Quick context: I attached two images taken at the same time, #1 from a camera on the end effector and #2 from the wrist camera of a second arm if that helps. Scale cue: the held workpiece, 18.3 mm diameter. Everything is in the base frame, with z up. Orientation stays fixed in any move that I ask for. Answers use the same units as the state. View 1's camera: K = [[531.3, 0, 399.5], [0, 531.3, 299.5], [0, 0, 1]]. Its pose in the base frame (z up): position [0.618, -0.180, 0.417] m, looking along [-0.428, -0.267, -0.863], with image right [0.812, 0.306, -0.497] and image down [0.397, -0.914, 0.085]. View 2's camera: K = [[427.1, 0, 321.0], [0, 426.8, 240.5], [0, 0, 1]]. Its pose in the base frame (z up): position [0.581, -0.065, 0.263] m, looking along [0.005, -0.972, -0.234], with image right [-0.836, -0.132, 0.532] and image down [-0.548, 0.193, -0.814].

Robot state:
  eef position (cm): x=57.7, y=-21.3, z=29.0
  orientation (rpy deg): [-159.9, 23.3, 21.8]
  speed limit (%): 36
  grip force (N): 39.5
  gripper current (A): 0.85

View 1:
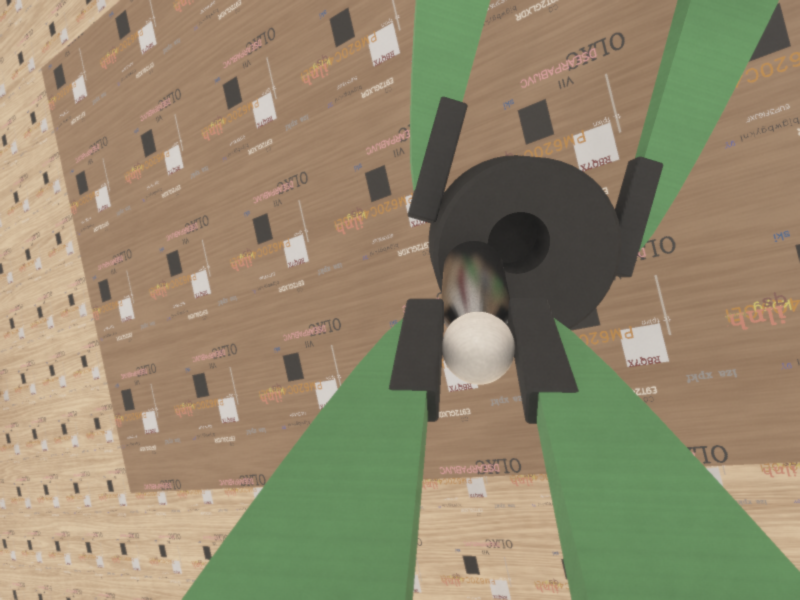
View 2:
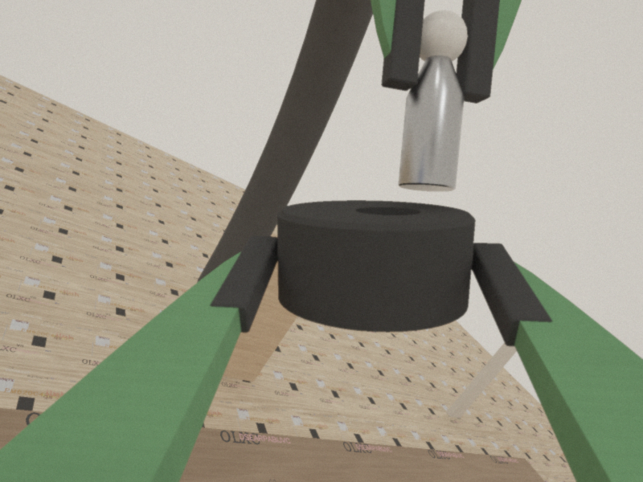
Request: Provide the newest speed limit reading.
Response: 36%

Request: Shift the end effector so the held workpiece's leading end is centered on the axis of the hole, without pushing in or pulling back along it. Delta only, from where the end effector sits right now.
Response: x=1.0, y=1.1, z=-0.7
